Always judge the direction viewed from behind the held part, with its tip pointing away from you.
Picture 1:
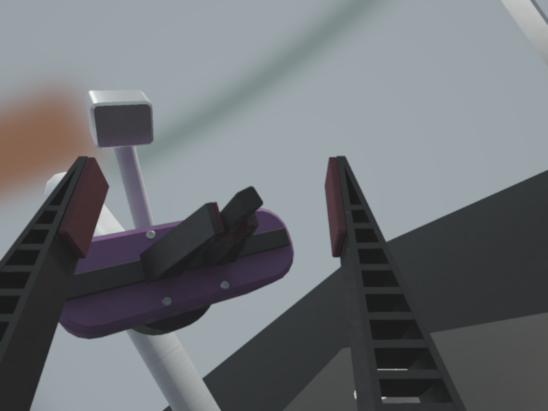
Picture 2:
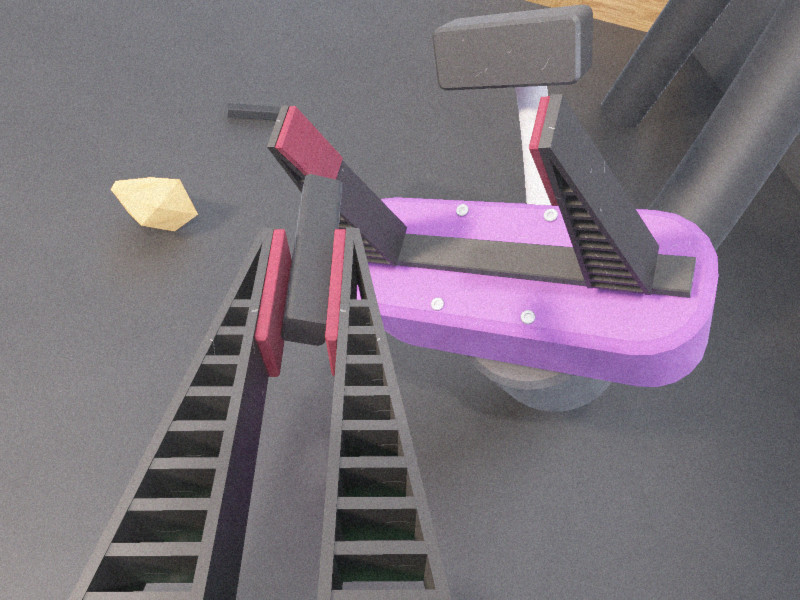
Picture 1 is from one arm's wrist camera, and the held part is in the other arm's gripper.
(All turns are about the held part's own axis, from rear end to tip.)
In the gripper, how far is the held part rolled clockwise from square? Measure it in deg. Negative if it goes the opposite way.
17
